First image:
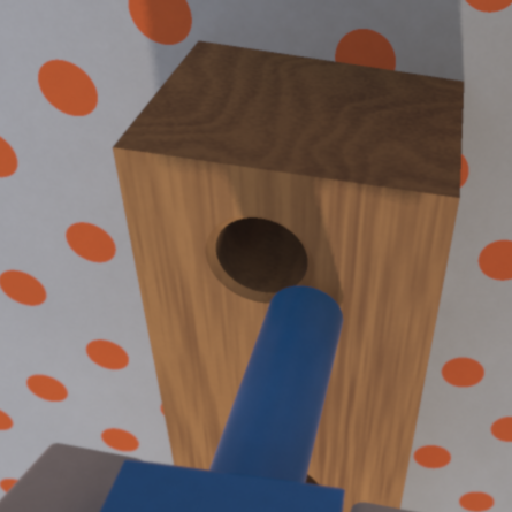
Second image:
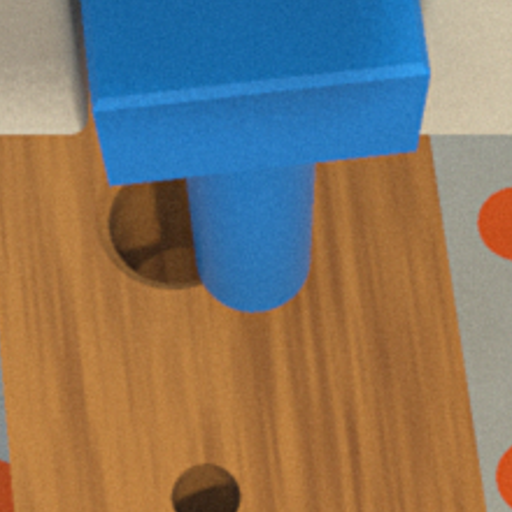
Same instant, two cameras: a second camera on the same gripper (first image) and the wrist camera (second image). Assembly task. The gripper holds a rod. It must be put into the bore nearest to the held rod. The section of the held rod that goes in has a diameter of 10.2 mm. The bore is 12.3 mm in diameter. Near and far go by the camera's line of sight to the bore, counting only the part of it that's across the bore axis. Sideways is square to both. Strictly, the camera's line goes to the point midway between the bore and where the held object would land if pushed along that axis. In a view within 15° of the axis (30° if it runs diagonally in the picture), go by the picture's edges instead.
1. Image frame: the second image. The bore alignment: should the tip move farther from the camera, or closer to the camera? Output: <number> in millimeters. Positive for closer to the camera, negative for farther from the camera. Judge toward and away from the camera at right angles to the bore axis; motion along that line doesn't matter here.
-5.8

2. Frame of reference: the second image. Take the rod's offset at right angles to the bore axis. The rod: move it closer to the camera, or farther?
Farther

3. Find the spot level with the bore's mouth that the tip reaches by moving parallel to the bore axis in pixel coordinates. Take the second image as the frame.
(253, 271)

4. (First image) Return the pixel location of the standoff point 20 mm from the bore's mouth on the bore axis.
(218, 369)

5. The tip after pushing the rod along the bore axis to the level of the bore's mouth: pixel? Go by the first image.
(309, 303)

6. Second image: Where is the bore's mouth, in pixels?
(174, 216)

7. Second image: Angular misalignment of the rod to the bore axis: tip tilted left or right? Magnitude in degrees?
Right, 1°

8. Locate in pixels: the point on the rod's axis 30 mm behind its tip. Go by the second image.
(246, 64)

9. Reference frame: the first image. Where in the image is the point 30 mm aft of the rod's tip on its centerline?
(250, 502)

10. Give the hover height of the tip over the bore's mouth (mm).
2.5 mm

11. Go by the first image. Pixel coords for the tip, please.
(306, 315)

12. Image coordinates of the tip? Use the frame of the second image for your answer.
(253, 259)

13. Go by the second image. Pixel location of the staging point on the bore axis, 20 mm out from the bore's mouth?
(159, 95)

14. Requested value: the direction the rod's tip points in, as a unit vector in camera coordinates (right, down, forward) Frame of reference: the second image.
[0.01, 0.19, 0.98]

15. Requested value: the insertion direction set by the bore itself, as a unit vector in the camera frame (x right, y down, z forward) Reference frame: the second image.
[0.00, 0.18, 0.98]

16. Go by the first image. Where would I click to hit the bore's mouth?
(260, 261)

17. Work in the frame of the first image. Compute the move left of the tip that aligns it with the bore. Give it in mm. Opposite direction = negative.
7.9

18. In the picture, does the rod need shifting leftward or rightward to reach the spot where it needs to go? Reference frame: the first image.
It needs shifting leftward.

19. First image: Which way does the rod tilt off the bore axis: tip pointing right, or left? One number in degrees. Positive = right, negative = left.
1
